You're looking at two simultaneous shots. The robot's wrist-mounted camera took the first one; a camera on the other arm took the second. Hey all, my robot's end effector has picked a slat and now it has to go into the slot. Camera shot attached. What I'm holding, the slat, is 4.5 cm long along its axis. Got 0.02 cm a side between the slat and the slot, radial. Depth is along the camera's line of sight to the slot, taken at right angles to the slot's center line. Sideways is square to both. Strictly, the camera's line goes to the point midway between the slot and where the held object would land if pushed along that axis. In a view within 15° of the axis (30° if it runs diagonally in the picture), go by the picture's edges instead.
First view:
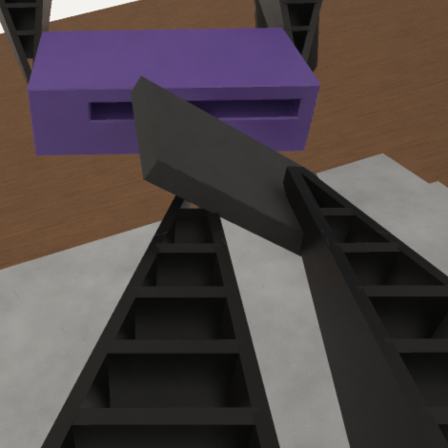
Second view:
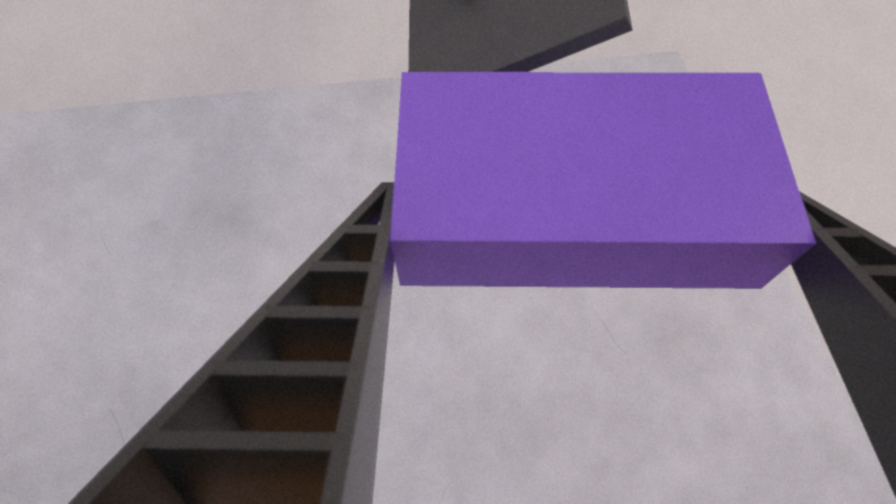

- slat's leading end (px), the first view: (228, 135)
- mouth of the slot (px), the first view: (194, 110)
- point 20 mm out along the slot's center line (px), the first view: (204, 147)
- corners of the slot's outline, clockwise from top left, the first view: (89, 103), (301, 100), (297, 117), (90, 121)
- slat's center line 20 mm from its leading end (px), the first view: (244, 171)
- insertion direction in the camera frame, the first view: [-0.02, -0.64, 0.77]
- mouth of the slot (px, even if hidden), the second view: (547, 93)
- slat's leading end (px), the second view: (510, 71)
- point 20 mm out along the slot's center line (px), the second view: (542, 34)
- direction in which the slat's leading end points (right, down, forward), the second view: [0.01, 0.92, -0.39]
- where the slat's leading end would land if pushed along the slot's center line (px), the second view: (512, 101)
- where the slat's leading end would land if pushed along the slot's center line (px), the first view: (222, 118)

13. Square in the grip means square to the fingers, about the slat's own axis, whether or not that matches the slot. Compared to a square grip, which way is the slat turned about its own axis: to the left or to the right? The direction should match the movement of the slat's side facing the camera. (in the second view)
left

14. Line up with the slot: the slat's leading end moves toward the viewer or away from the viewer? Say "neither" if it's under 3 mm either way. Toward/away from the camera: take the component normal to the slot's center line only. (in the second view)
neither

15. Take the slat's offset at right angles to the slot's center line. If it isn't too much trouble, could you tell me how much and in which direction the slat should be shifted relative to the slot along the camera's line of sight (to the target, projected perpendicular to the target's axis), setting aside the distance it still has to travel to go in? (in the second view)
1.2 mm toward the camera

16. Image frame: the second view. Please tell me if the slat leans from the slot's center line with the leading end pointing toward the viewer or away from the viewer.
away

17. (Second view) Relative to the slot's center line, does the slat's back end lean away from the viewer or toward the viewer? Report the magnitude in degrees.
4° toward

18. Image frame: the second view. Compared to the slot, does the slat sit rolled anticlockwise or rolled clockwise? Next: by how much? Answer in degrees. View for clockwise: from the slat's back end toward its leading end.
31° clockwise

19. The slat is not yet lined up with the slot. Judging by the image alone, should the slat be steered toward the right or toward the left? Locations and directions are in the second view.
Toward the right

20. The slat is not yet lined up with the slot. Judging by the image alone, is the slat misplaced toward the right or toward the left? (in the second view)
Toward the left

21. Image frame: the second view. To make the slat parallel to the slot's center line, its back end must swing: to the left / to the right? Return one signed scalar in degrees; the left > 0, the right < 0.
-1

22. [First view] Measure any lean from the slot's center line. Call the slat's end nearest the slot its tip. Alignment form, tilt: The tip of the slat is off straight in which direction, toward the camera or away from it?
The tip is off straight by 4° away from the camera.
